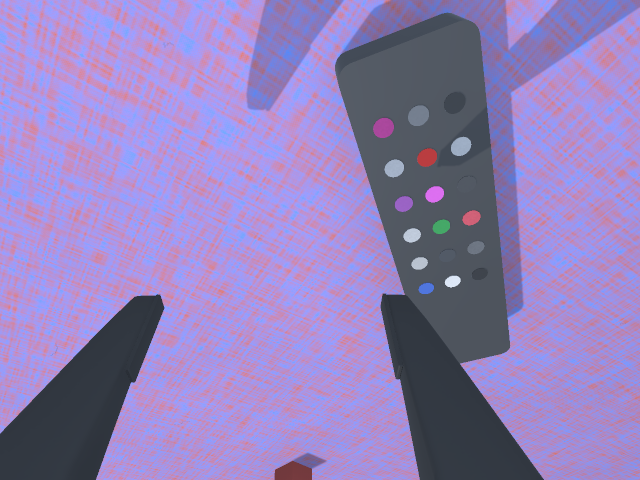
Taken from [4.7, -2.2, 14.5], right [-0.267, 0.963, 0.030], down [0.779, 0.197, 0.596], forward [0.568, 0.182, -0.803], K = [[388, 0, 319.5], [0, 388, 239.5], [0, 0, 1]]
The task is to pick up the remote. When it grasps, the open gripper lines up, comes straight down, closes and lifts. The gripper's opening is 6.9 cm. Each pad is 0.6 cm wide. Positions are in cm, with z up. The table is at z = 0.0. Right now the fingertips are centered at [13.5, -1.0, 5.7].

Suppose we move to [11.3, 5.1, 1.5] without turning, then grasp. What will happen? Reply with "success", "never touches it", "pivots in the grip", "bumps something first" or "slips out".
success
